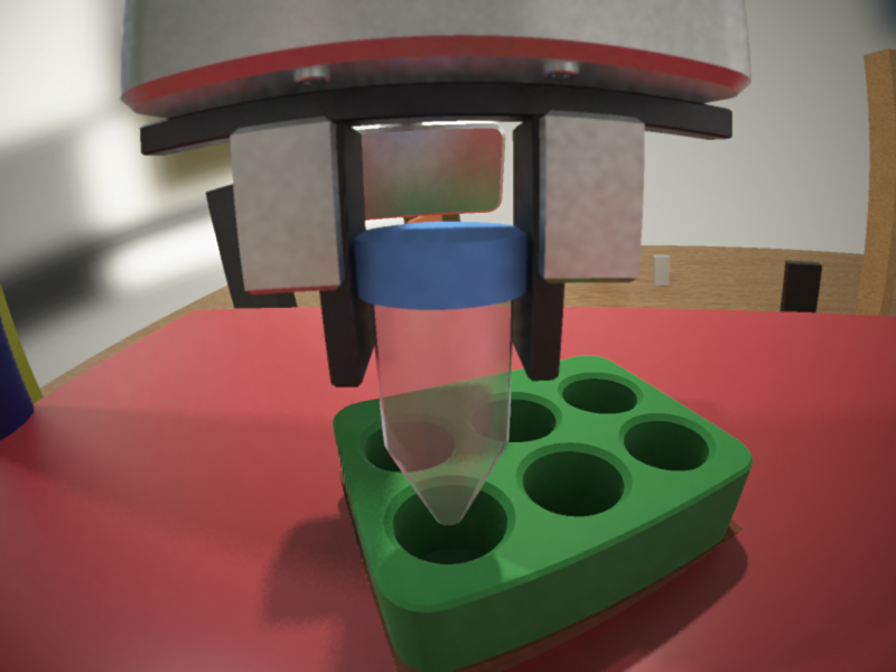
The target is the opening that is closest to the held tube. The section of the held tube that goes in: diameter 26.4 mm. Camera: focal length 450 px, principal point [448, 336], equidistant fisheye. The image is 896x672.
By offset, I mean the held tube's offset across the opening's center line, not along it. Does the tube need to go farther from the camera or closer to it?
Farther from the camera, by 5 mm.
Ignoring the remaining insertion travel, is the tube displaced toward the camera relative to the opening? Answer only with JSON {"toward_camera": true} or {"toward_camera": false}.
{"toward_camera": true}
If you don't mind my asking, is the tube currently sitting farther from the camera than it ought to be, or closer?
closer
